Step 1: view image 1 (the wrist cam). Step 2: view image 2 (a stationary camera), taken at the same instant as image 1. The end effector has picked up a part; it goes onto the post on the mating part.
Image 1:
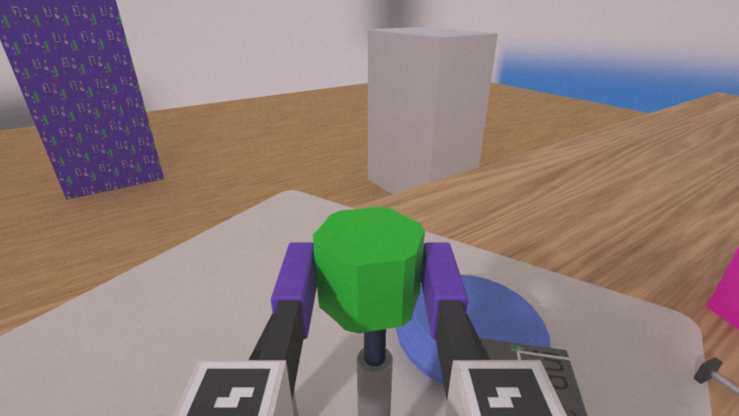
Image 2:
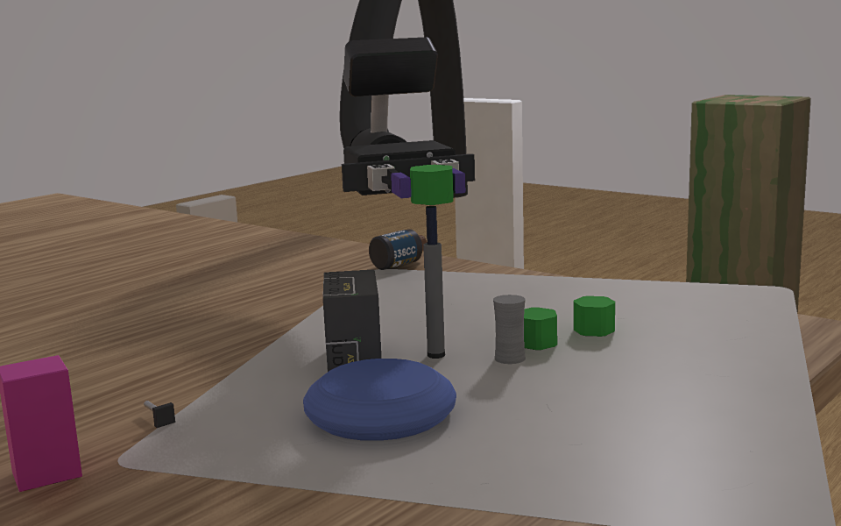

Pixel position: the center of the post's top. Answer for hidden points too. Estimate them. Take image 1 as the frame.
(375, 299)

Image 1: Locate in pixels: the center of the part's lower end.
(369, 296)

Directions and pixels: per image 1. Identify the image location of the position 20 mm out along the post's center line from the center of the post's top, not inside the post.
(375, 247)

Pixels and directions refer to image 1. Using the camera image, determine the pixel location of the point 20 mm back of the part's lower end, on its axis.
(369, 242)

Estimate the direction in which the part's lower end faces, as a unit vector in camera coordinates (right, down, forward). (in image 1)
[0.00, 0.88, 0.47]

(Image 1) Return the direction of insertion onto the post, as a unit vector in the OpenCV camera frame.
[0.00, 0.88, 0.47]

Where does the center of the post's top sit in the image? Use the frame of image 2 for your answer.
(431, 206)

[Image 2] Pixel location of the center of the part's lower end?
(432, 200)

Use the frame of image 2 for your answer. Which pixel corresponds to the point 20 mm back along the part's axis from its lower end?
(431, 172)

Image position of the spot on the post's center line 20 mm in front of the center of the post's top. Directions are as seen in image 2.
(430, 178)

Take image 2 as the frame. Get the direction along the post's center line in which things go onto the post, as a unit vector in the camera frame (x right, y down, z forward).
[0.04, 0.97, 0.25]

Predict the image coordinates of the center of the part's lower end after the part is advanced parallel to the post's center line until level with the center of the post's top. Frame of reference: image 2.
(432, 205)

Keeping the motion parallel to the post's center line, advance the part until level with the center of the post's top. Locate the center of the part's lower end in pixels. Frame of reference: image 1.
(369, 304)

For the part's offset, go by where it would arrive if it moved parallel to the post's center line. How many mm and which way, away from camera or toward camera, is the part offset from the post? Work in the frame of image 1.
2.6 mm toward the camera.

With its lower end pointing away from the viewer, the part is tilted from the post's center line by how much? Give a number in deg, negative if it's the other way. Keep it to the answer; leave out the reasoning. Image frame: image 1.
0

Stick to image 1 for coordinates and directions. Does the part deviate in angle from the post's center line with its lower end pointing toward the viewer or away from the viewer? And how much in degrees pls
0 degrees

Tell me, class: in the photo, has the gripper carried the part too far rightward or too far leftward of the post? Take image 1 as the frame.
It has carried it too far leftward.

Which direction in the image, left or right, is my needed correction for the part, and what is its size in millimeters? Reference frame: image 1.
Right, 1.9 mm

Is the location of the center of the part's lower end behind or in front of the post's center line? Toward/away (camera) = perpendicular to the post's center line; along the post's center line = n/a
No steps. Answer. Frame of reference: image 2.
Behind
